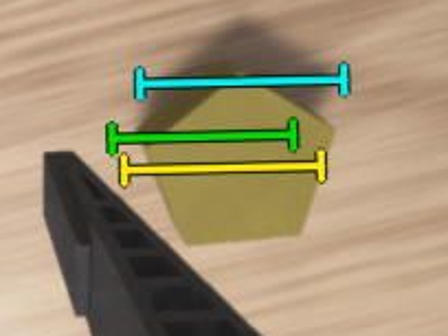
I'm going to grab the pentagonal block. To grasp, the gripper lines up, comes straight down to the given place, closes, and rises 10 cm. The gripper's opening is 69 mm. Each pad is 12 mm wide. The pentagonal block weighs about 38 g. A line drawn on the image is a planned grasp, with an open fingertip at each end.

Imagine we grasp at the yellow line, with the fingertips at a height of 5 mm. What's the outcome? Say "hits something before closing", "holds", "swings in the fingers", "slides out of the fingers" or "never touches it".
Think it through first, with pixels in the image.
Open fingertips: (124, 170) and (321, 165)
Way in: clear.
The fingers overlap it by 11 mm from their tips.
Width at the pads: 56 mm
Once gripped, the pads press on it about 20° from head-on.
Weight: about 38 g
Center of mass: (233, 157), 5 mm horizontally from the middle of where it's gripped
The pads can hold that.
Answer: holds
